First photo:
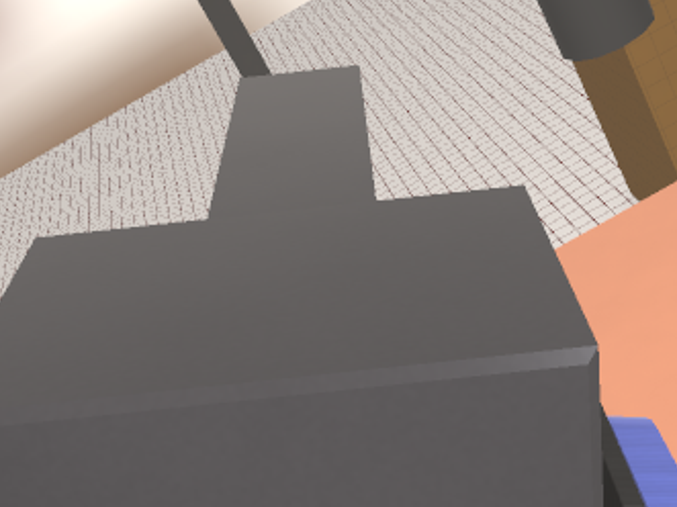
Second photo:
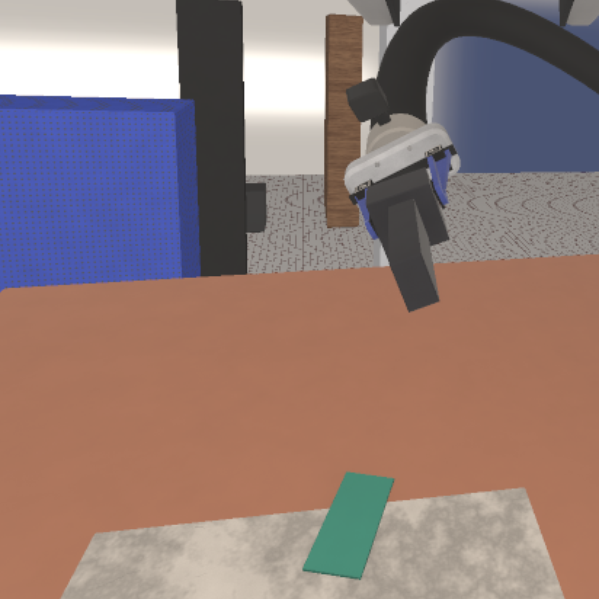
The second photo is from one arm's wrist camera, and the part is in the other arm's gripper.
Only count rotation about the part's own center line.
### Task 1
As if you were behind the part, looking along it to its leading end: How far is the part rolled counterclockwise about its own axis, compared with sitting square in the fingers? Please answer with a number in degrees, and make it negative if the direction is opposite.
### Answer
+8
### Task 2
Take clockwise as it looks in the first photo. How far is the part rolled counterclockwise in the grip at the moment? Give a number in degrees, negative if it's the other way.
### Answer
+8
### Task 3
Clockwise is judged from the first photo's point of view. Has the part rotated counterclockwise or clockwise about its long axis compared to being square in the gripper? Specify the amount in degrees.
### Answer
counterclockwise, 8 deg
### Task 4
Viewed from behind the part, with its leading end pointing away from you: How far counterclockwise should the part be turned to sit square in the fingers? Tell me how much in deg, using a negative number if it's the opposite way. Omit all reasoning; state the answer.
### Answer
-8
